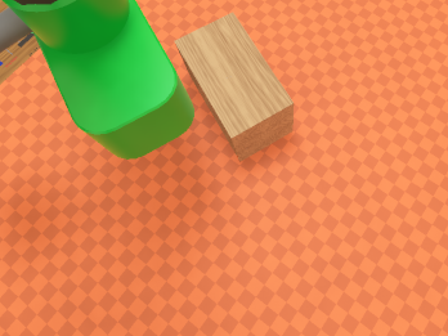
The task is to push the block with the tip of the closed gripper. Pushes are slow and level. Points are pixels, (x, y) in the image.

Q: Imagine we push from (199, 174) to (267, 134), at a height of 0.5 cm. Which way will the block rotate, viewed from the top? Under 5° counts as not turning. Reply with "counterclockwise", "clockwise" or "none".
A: counterclockwise
